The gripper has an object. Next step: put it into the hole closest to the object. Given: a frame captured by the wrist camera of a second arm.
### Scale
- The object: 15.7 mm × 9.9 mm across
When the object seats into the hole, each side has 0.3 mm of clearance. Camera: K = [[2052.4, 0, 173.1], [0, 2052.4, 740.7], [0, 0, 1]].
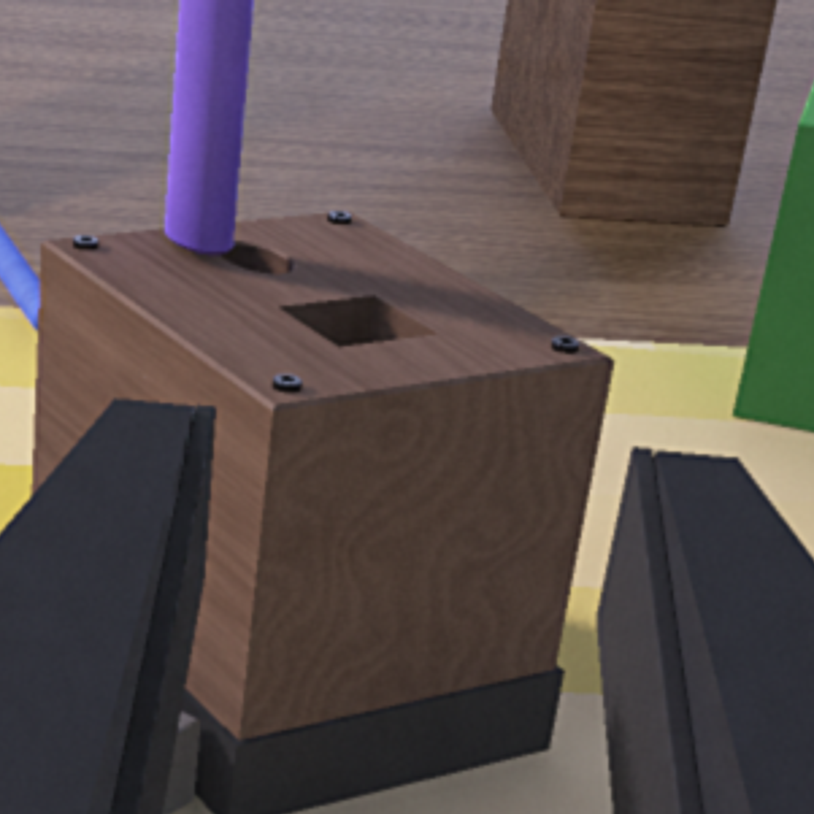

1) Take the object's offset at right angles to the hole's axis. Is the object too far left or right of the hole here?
left
